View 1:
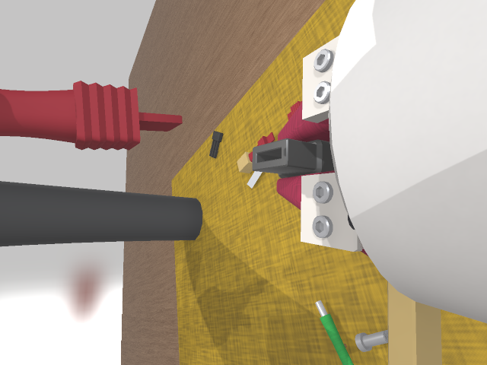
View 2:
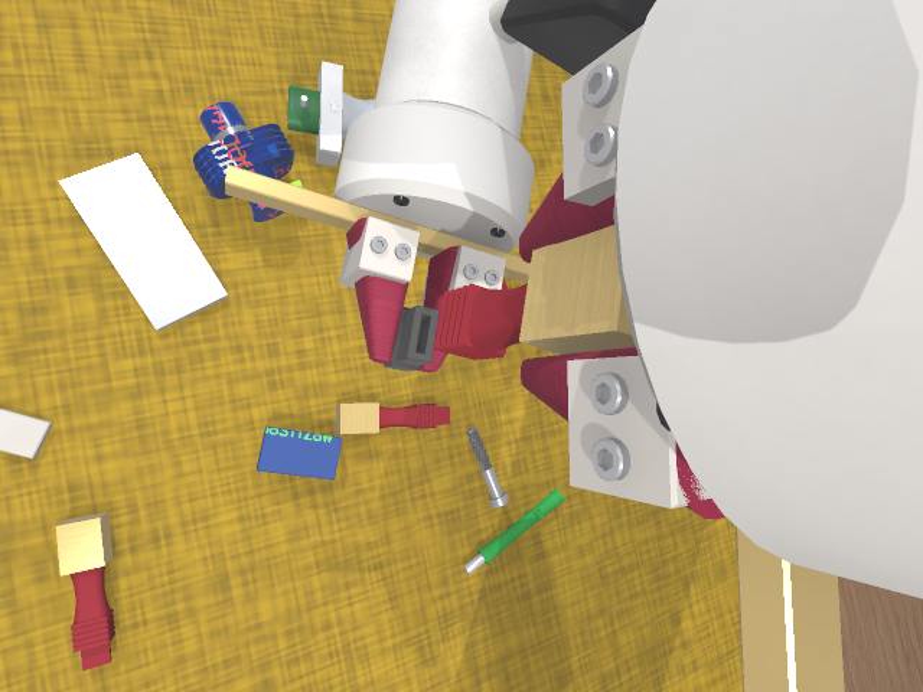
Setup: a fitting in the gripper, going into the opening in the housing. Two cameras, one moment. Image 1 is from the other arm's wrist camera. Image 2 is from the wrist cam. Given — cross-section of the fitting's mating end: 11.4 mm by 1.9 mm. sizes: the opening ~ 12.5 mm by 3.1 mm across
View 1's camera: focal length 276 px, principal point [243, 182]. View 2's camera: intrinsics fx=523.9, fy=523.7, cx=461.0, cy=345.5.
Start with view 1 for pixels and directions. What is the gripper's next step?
Tilt the fitting's tail end 7 degrees up in the image, pivoting on its tip. Move the fitting 0.0046 m down in the image and 0.0049 m closer to the camera. Then push it straight in.
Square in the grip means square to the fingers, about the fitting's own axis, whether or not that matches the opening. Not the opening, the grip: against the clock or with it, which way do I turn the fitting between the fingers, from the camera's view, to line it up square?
against
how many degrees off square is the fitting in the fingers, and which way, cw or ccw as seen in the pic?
11° cw
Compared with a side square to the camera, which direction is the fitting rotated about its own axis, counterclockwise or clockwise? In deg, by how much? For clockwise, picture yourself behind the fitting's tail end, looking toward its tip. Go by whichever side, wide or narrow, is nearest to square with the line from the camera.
Counterclockwise, 13 degrees
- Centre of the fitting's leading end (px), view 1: [175, 124]
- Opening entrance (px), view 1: [267, 155]
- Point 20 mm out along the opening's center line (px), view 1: [210, 147]
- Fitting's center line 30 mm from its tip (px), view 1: [36, 115]
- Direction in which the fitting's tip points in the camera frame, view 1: [0.84, -0.06, 0.54]
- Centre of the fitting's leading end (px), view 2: [440, 329]
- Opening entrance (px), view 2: [423, 334]
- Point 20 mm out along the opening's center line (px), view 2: [448, 326]
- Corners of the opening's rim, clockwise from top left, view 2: [422, 314], [431, 316], [425, 354], [416, 352]
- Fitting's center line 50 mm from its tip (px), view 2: [571, 305]
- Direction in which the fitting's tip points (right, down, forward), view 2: [-0.52, 0.06, 0.85]
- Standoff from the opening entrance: 0.0291 m
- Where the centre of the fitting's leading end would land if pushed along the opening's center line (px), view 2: [405, 341]
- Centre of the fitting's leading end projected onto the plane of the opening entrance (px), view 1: [261, 139]
